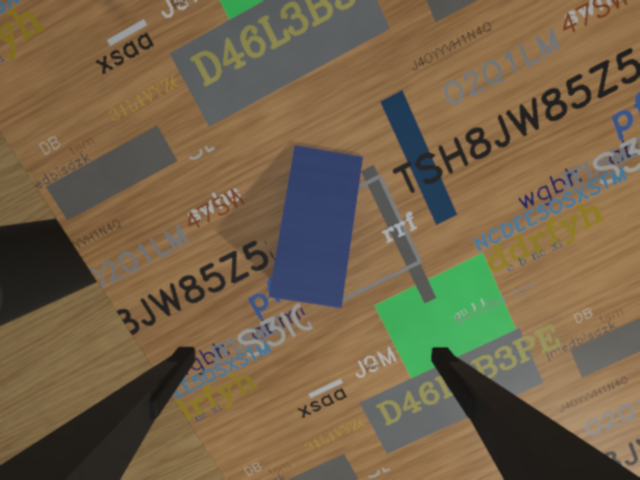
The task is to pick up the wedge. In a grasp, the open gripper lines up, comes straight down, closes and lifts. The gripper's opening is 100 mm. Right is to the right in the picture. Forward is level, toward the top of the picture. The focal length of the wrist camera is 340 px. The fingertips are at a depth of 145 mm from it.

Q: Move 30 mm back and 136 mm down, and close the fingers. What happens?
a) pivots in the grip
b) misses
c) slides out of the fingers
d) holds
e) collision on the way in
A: b
